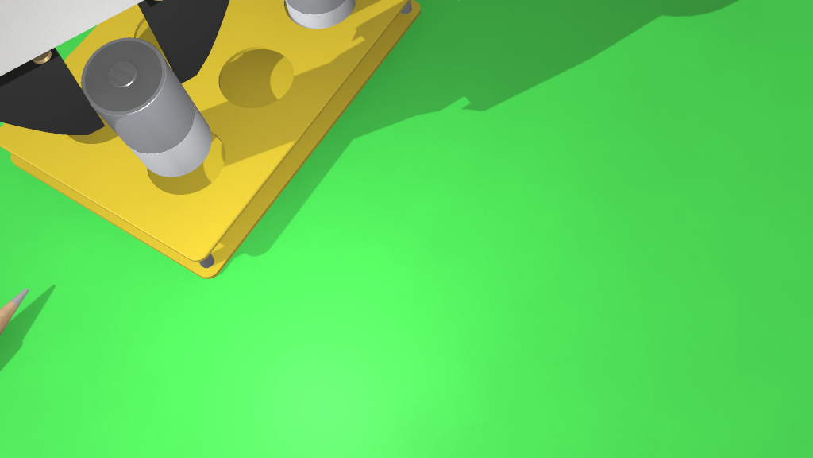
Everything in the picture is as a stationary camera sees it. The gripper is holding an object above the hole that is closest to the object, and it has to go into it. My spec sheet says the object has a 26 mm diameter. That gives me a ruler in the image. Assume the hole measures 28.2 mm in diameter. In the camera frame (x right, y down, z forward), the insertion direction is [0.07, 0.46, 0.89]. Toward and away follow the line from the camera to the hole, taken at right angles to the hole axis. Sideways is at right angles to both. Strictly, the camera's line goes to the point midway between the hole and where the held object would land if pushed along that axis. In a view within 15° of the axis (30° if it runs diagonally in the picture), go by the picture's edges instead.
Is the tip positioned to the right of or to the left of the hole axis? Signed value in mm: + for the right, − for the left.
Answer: -0.4
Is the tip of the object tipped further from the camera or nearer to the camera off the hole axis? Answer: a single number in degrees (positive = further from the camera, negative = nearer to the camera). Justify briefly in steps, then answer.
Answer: Tip at (175, 142)
50 mm back along its center line: (123, 75)
If it were straight, that would be at (126, 52)
The difference has a component of 17.4 px nearer to the camera
At about 2.57 px/mm, that's 17.4 / 2.57 = 6.8 mm
Its back end leans asin(6.8 / 50) = 8° that way, so its tip points further from the camera
So: 8
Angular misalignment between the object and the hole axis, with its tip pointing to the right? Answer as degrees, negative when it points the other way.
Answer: 5
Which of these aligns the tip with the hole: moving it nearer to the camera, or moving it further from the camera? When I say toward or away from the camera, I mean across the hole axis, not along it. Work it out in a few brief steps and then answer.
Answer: Tip at (175, 142), hole at (186, 160)
Gap along the axis ≈ 6.4 mm
Pushed straight in, it lands at (180, 152)
Its miss has a component of 9.2 px further from the camera
Scale that way ≈ 2.31 px/mm
Offset = 9.2 / 2.31 = 4.0 mm
So: nearer
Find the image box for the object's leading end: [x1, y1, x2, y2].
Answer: [139, 109, 212, 177]
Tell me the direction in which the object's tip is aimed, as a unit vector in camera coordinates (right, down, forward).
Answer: [0.07, 0.31, 0.95]
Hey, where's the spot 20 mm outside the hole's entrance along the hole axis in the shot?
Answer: (169, 128)
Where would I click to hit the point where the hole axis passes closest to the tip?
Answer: (181, 150)
